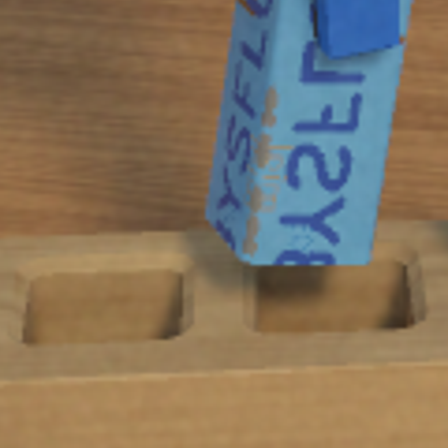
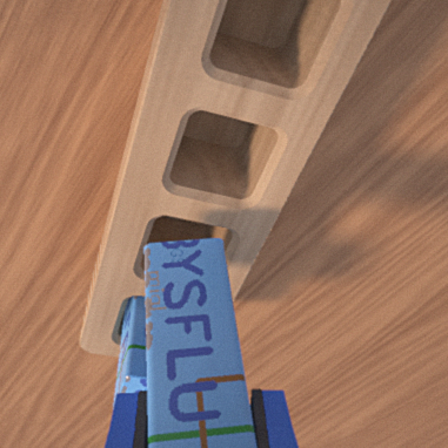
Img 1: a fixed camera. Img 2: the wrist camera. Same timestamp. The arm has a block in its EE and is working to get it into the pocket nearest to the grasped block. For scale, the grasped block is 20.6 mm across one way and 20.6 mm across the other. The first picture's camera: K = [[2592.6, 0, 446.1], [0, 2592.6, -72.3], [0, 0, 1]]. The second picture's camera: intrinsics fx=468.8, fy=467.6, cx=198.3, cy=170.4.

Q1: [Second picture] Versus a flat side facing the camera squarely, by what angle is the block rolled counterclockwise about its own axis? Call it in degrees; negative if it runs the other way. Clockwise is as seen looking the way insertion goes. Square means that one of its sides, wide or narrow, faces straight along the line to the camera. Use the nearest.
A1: -2
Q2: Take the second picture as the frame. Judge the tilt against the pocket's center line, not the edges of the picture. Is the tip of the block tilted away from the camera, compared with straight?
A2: No
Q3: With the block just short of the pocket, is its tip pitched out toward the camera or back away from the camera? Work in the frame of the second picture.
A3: Out toward the camera
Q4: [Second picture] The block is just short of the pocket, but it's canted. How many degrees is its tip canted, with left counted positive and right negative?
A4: +4°
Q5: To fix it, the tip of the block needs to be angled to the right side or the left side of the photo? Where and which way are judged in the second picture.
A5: It needs to be angled to the right side.
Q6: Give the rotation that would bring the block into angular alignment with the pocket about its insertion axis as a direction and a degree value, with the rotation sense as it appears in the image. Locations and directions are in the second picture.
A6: clockwise 18 deg
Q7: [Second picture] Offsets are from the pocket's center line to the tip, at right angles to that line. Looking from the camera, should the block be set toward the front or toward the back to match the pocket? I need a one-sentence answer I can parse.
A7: It should be set toward the back.
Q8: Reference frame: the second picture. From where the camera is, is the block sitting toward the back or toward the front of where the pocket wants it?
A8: front
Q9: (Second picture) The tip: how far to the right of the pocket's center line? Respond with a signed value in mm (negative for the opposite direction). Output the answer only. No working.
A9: -0.3
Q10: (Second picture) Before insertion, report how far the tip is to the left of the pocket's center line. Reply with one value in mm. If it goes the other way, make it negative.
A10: 0.3
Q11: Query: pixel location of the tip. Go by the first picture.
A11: (286, 240)
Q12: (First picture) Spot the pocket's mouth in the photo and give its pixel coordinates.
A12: (333, 286)
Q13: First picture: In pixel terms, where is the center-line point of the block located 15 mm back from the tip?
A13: (300, 147)
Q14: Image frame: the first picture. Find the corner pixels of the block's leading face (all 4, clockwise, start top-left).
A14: (201, 215), (326, 216), (373, 266), (243, 266)
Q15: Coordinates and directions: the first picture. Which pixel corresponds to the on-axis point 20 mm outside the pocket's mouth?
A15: (330, 169)
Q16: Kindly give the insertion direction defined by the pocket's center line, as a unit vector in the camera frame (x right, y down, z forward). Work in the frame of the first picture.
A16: [0.01, 0.93, 0.36]
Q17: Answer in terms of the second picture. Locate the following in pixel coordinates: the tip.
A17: (184, 261)
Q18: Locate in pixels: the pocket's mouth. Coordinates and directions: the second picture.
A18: (185, 255)
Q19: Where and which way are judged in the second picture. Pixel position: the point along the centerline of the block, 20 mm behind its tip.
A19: (190, 331)
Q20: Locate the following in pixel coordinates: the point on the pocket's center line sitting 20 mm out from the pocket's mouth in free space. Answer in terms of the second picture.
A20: (186, 309)
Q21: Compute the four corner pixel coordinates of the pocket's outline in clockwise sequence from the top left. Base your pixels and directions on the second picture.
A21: (156, 218), (236, 234), (211, 288), (137, 274)
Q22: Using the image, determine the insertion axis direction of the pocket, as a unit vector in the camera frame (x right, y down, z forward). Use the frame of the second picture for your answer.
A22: [-0.03, -0.58, 0.82]
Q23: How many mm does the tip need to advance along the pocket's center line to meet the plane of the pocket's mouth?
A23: 9.6 mm
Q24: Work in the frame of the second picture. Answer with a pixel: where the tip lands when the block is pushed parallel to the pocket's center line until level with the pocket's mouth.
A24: (184, 237)
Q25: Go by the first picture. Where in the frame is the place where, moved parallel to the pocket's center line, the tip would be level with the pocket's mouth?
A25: (288, 296)
